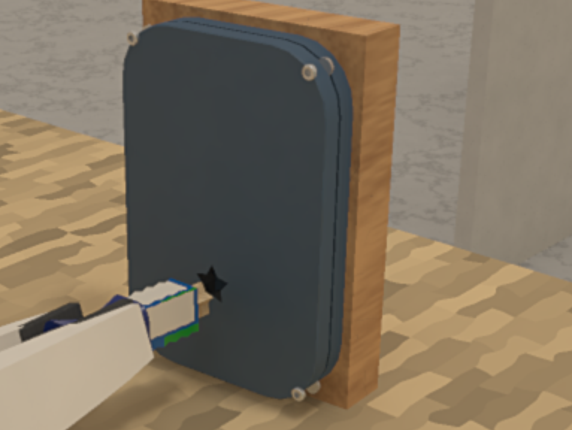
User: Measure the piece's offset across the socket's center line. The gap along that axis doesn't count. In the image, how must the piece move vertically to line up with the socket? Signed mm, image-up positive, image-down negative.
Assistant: +2.2 mm
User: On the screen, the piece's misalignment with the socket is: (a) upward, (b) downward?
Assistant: (b) downward
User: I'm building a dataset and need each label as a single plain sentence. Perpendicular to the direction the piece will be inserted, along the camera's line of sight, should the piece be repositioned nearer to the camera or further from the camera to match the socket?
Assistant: It should be repositioned nearer to the camera.
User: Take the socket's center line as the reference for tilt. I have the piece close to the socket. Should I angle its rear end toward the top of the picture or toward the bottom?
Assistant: Bottom
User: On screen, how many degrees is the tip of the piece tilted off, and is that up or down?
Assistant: 4°, down
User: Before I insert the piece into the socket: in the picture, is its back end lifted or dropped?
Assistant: Lifted
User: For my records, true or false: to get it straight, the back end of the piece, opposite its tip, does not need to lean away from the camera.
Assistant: True
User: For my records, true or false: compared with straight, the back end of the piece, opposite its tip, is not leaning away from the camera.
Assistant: False
